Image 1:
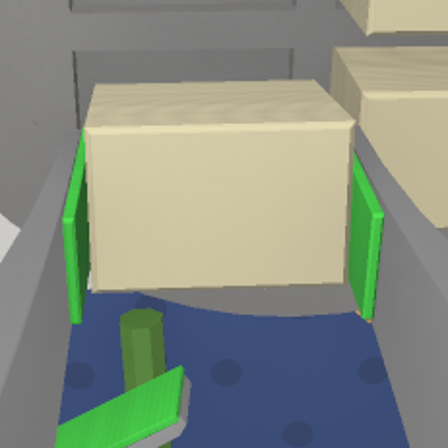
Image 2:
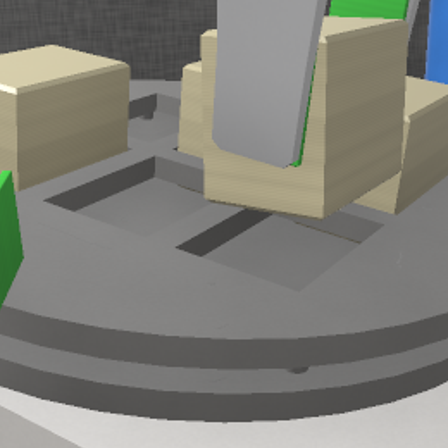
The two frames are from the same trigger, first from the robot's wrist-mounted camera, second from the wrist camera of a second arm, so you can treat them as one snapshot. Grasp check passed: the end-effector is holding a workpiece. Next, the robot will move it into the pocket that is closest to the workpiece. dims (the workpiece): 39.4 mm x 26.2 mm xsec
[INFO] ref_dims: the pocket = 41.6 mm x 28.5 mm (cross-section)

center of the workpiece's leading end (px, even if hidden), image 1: (205, 150)
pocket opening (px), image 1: (183, 120)
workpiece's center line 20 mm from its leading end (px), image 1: (213, 183)
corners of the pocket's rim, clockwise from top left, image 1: (72, 51), (294, 48), (287, 184), (80, 188)
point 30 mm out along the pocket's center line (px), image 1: (187, 186)
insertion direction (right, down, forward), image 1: [-0.01, -0.43, 0.90]
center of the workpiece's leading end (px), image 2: (308, 188)
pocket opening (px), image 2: (285, 235)
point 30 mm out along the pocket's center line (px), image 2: (302, 99)
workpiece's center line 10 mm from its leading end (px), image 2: (308, 141)
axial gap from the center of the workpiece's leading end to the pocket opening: 10.3 mm
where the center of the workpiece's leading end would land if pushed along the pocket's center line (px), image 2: (302, 232)
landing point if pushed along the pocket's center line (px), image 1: (203, 130)
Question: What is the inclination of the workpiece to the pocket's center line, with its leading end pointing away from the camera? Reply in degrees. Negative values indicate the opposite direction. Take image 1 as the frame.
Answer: 7
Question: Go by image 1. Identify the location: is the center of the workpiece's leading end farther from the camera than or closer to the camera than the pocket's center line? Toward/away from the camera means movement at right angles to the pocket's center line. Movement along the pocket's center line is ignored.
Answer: farther
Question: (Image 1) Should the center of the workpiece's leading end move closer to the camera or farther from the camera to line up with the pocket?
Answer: closer
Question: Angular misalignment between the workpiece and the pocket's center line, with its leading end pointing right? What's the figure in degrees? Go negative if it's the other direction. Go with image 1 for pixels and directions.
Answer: -2
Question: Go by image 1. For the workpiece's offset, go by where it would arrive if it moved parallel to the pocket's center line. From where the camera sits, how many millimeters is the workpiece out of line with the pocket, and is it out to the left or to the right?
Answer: 3.6 mm, to the right
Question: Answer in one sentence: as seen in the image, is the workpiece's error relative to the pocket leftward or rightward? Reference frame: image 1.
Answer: Its error is rightward.
